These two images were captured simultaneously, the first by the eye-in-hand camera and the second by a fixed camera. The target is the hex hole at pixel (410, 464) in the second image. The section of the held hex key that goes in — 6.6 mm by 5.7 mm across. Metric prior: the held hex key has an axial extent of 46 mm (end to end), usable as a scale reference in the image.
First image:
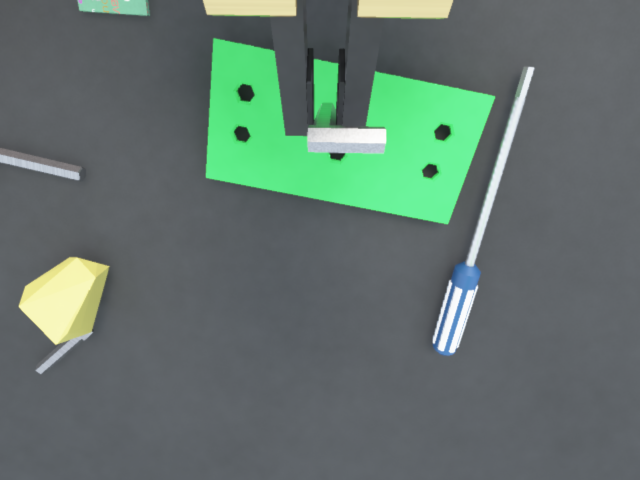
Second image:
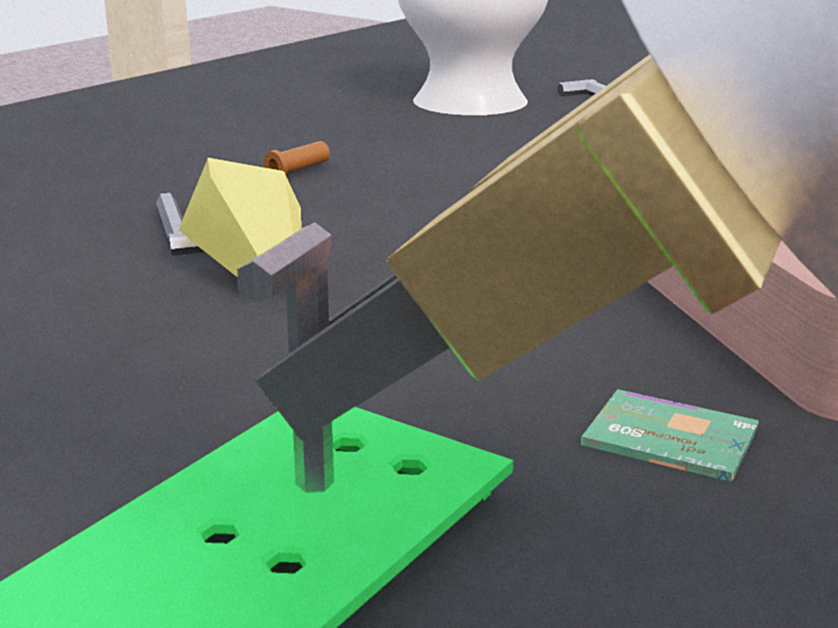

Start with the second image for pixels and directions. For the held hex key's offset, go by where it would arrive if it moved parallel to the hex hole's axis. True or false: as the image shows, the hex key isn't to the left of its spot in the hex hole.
False

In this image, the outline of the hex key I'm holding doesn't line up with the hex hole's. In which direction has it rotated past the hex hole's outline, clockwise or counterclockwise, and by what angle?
Counterclockwise, 10.0°.

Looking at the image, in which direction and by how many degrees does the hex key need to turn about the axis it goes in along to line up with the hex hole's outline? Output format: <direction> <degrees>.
clockwise 10.0

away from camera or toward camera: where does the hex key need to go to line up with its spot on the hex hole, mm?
away from camera, 25 mm

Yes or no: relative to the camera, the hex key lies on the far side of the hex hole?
No
